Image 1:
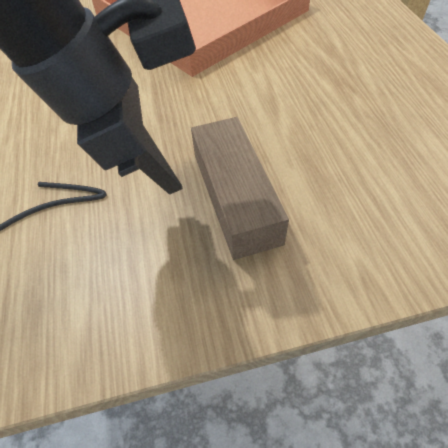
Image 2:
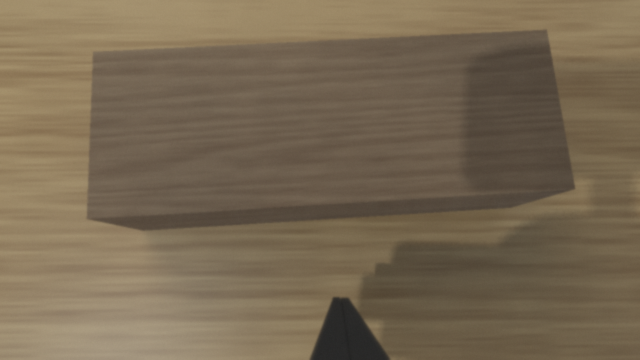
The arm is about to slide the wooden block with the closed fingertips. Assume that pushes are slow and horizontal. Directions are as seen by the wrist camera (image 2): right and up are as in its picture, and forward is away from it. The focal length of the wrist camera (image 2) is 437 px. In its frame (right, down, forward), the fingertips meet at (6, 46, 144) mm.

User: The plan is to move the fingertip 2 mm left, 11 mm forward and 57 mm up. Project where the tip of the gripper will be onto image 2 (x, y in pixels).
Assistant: (333, 148)

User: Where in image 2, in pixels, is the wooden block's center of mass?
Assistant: (326, 139)

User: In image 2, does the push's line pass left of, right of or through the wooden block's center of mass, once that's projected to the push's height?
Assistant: Through it

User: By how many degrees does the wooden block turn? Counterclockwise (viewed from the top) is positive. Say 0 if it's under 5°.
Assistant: 0

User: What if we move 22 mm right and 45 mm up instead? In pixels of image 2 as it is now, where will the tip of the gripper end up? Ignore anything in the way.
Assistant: (406, 183)

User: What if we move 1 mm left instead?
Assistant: (335, 319)
